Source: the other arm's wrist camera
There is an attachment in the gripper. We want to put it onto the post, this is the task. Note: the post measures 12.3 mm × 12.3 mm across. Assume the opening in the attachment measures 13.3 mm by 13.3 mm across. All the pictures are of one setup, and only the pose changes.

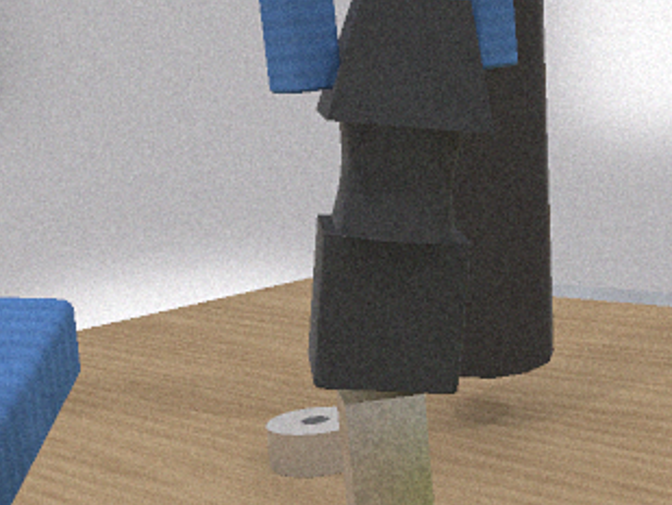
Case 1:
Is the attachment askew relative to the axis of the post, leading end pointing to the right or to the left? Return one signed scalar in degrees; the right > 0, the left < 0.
-9.5
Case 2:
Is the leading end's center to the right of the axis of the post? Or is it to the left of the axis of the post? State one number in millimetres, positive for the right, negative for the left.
0.4
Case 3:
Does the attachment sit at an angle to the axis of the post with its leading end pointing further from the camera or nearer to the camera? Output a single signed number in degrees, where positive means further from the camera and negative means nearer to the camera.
1.4
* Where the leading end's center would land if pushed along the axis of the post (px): [381, 393]

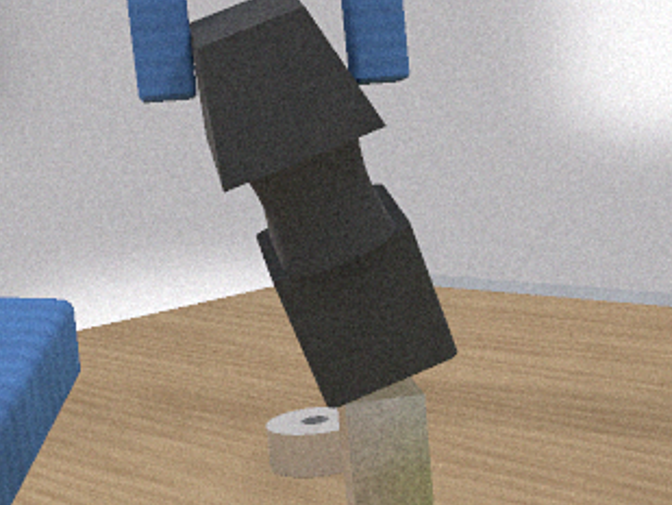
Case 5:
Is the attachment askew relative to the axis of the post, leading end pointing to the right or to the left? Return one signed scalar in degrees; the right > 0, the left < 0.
14.8
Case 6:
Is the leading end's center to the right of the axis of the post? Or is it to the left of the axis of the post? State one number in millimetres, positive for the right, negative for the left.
0.8
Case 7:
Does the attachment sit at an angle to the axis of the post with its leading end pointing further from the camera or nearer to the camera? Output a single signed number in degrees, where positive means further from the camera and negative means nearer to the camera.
16.0
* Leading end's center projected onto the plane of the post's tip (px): [383, 387]

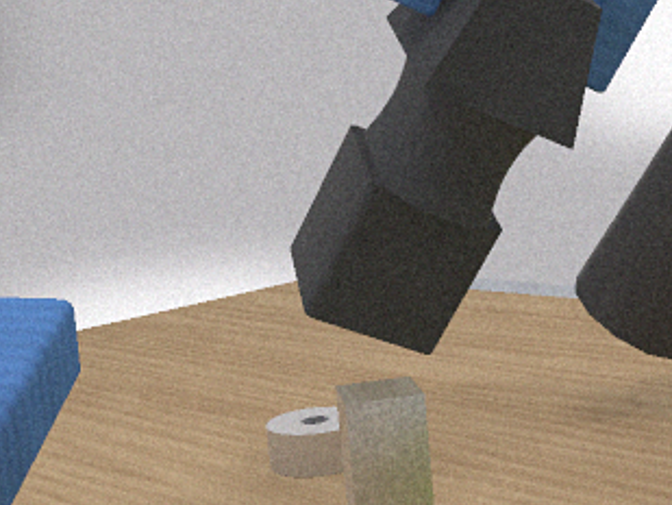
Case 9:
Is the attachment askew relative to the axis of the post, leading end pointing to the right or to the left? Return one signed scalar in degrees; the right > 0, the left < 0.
-30.2
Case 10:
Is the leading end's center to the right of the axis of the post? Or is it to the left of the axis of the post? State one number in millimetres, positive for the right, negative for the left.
-1.8
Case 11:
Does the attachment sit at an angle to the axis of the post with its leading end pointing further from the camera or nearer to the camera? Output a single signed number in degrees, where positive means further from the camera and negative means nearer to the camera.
18.2
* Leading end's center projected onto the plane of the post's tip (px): [367, 392]

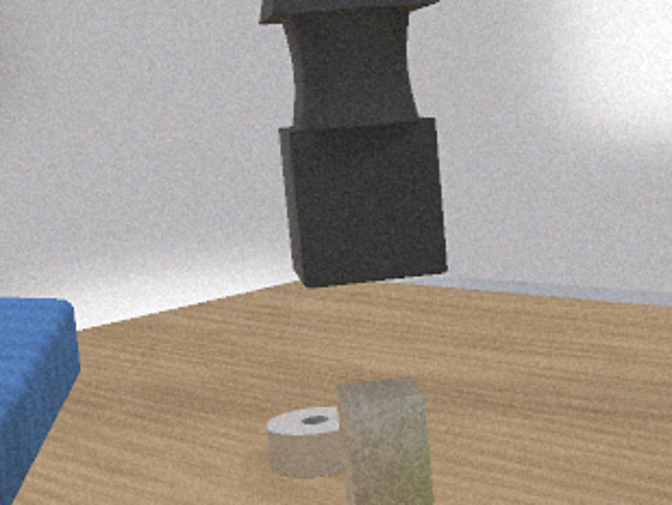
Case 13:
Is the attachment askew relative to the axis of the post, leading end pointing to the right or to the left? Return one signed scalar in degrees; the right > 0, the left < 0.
0.0
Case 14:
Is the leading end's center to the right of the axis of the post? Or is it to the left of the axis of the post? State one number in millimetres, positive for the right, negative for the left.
0.0
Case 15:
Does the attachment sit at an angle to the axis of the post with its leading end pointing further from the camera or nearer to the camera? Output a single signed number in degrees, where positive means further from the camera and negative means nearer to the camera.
0.0
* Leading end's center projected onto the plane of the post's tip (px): [378, 389]

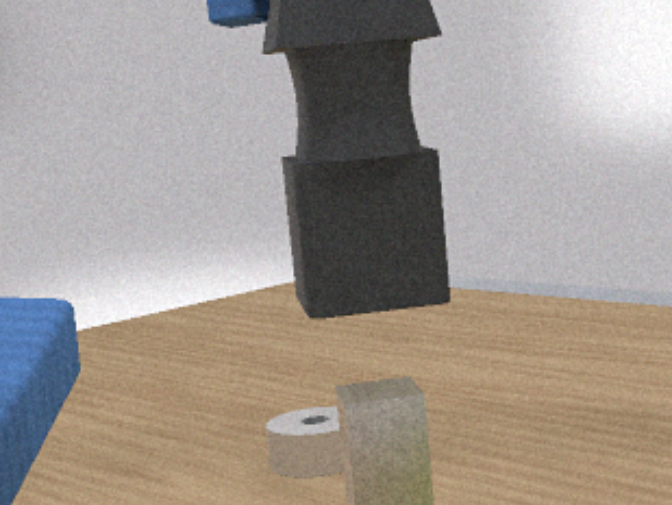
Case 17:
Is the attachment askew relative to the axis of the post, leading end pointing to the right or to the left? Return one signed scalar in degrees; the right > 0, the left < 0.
0.1
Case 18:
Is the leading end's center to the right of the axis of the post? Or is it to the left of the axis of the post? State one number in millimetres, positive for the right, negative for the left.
0.1
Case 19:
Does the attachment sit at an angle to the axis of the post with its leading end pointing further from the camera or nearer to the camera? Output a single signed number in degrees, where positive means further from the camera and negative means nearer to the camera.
0.1
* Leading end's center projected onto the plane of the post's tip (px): [379, 389]

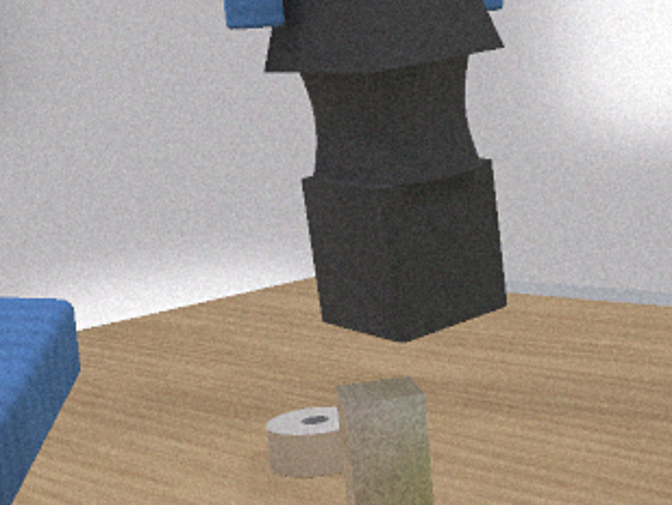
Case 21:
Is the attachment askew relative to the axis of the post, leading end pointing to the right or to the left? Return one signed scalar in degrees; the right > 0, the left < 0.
2.3
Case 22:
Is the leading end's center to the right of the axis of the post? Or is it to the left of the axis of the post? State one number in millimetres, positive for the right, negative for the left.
6.6
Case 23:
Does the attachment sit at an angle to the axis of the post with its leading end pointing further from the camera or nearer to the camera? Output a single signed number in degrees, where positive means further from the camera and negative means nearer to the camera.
5.1
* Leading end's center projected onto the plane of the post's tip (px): [420, 388]

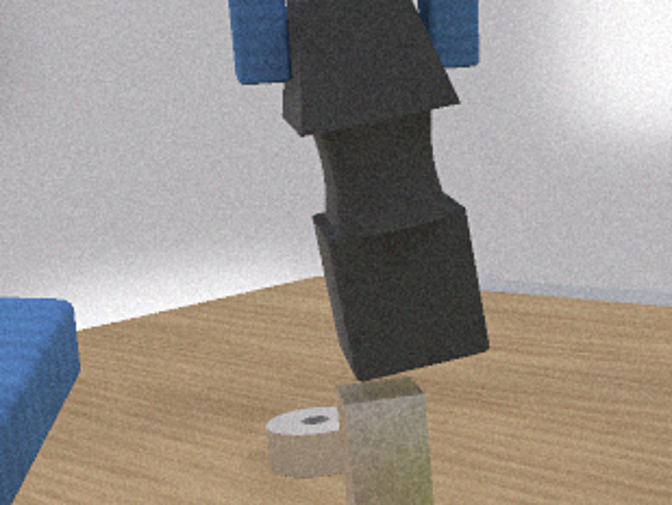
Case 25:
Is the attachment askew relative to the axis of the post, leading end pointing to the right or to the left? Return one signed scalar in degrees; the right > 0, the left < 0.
5.8
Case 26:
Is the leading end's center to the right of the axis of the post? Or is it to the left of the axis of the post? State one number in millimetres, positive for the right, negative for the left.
5.9
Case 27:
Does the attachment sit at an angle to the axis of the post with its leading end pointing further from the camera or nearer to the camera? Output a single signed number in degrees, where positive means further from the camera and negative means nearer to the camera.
5.9
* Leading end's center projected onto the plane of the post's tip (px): [414, 377]

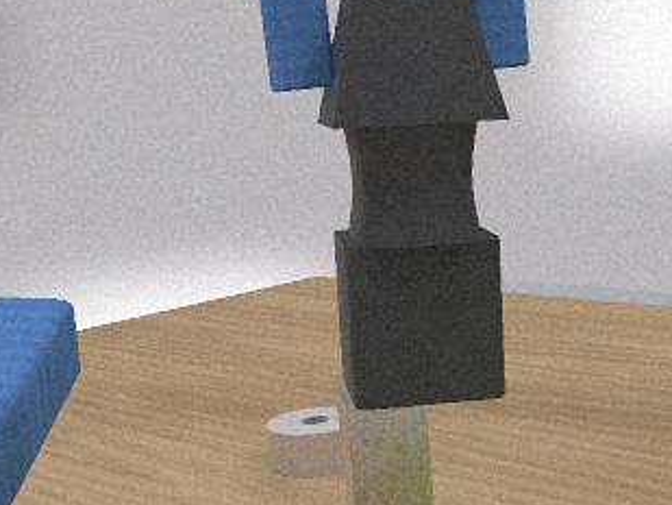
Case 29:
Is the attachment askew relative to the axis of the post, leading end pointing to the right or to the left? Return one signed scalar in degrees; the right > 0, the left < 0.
-1.9
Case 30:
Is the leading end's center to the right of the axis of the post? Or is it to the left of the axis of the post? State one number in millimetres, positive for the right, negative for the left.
6.4
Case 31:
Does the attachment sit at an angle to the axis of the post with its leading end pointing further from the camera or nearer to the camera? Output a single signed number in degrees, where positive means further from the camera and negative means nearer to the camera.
0.0
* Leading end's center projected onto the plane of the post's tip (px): [422, 405]
